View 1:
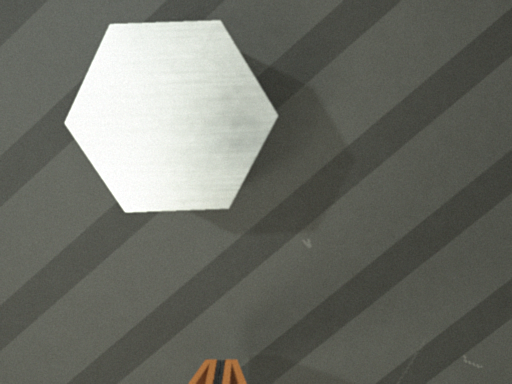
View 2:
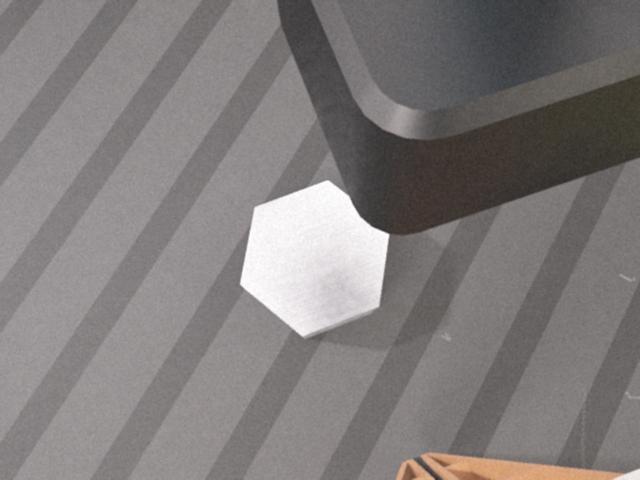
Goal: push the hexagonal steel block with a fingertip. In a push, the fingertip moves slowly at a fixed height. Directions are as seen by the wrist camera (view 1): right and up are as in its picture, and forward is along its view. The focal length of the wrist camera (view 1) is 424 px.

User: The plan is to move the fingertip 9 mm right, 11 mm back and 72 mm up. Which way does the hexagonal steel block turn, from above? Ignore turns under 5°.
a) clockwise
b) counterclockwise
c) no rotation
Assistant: b
